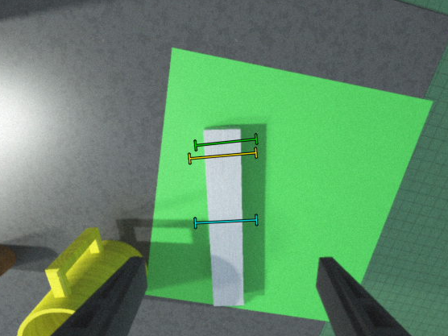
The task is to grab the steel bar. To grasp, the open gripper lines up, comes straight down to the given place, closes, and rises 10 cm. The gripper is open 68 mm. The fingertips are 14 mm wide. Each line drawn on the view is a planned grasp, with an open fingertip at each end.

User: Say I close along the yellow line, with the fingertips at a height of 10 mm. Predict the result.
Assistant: It swings in the fingers, since they grip too far from its center of mass.
